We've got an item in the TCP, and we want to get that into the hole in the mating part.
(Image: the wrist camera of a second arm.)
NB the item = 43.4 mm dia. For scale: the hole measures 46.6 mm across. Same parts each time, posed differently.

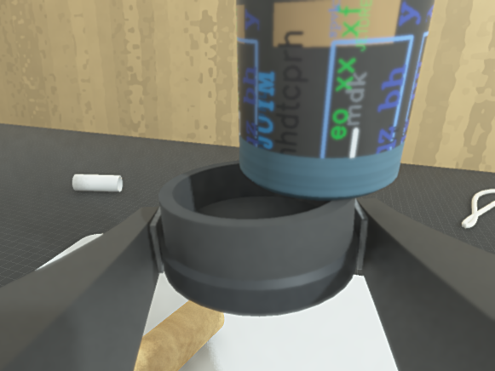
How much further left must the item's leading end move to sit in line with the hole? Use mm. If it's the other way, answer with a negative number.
17.0
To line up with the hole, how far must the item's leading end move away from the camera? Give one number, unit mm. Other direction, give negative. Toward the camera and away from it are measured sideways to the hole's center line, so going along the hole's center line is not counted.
-6.7
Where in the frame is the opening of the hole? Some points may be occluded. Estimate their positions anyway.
(254, 184)
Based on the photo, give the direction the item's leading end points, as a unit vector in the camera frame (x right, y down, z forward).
[0.04, 0.87, 0.49]

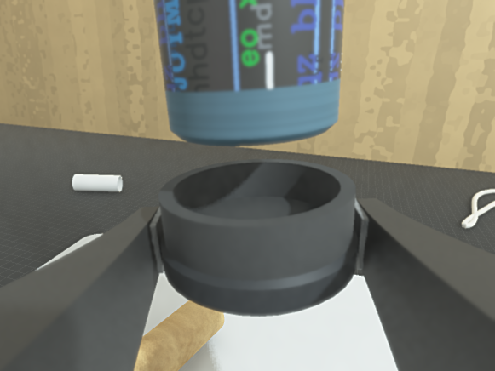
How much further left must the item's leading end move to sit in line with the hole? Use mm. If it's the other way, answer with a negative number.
0.0
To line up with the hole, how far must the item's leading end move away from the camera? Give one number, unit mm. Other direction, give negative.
0.0
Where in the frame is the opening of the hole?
(254, 184)
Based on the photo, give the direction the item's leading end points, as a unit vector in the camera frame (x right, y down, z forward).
[0.07, 0.92, 0.38]
